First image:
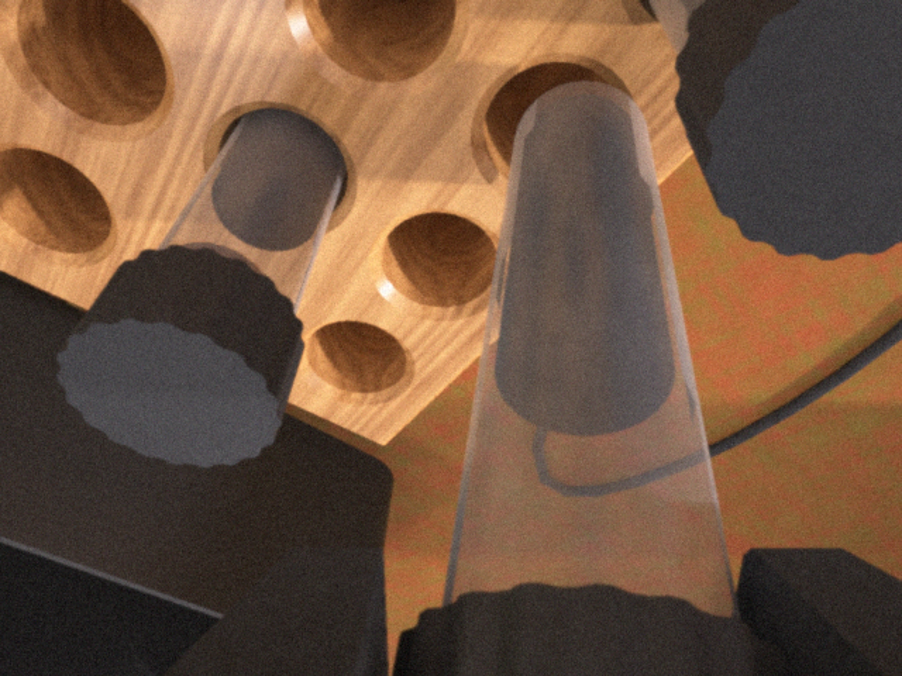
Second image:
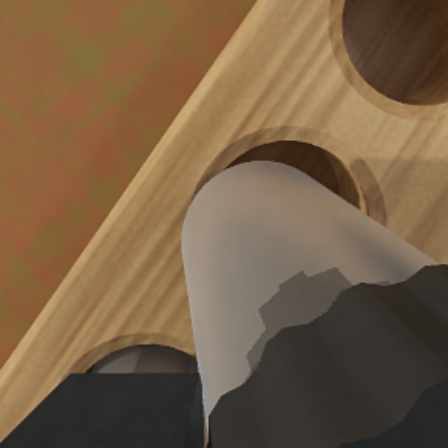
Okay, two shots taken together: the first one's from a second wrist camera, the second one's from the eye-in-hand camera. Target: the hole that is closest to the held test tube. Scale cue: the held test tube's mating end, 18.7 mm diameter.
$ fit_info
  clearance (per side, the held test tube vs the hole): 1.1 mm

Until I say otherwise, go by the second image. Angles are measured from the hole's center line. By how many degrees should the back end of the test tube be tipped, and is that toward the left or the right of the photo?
5°, toward the left.
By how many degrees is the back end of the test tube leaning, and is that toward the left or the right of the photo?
5°, toward the right.
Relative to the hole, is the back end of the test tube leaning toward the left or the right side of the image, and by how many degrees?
Toward the right side, 5 degrees
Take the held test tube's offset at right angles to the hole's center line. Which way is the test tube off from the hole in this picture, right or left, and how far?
Left, 3.5 mm
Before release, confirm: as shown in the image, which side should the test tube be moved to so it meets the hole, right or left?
Right
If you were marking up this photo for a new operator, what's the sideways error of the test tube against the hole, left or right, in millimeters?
Left, 3.5 mm
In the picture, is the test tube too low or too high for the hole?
It's too low in the picture.
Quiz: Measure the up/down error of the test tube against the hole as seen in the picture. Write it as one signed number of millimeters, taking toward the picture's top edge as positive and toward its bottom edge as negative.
-1.0 mm
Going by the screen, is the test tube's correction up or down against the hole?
The correction is up on the screen.
